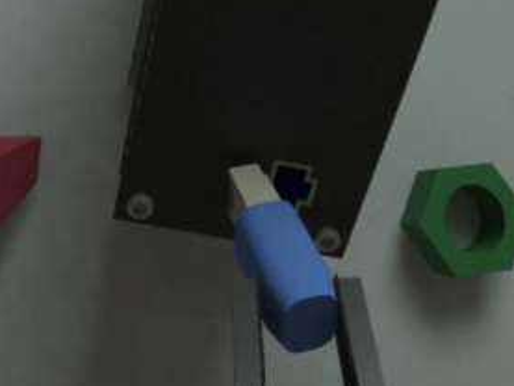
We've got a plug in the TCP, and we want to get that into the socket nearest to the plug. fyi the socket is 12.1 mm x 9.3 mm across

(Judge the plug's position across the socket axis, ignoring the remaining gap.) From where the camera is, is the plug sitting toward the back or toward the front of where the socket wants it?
front
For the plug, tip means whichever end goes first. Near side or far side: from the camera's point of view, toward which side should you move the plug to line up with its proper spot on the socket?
Far side
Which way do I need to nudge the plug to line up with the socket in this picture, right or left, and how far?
Right, 10 mm
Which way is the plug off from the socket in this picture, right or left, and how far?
Left, 10 mm
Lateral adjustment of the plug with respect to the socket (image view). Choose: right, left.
Right
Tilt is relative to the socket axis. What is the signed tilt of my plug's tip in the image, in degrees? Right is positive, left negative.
-16°
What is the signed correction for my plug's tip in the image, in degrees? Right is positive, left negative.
16°
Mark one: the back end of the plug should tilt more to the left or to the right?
left
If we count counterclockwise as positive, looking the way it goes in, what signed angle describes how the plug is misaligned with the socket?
13°
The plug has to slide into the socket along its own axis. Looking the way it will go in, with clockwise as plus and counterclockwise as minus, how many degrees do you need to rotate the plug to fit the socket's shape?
+13°
